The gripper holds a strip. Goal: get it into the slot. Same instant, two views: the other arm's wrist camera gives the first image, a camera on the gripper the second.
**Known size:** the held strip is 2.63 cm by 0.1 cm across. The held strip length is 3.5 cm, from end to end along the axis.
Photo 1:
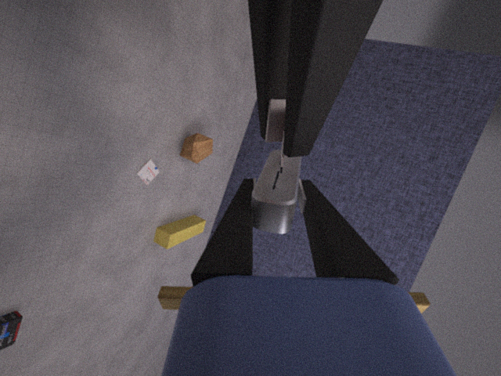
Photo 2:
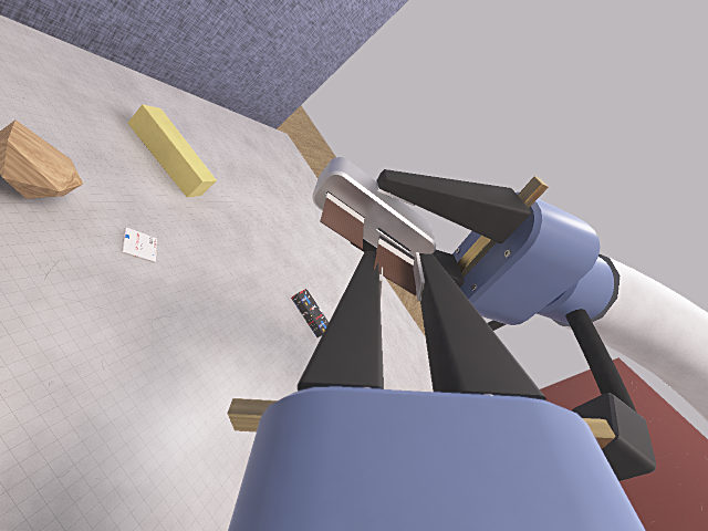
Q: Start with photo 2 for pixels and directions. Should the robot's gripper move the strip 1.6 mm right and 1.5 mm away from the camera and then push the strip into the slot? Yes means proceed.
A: No. That move goes the wrong way. Swing the strip's back end 5° right and 5° away from the camera, pivoting on its leading end. Twist it 6° clockwise, as seen from its back end. Move the strip 1.6 mm left and 1.5 mm away from the camera. Then guide it straight in.
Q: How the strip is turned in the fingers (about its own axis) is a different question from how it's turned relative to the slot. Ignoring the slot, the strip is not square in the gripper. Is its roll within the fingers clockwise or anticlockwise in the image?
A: Clockwise
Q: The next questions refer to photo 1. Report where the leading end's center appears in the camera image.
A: x=281, y=166
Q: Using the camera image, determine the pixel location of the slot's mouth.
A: x=276, y=179
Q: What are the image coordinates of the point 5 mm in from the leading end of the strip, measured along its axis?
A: x=281, y=159
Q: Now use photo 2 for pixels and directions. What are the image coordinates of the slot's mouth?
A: x=394, y=240
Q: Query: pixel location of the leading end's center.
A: x=397, y=247
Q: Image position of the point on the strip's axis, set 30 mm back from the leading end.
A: x=395, y=276
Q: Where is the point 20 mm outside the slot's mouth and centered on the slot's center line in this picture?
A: x=396, y=259
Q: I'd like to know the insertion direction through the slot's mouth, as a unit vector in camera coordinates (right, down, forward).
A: [0.05, -0.62, 0.78]
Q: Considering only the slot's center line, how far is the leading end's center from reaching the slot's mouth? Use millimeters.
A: 9.7 mm
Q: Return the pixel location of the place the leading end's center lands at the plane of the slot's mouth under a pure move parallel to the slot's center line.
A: x=396, y=238
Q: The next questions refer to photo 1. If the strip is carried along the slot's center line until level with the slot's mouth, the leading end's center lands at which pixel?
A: x=279, y=179
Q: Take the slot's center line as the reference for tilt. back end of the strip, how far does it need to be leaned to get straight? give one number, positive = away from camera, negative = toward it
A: -7°
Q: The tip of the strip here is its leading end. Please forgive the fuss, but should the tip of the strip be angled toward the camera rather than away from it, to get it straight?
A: No
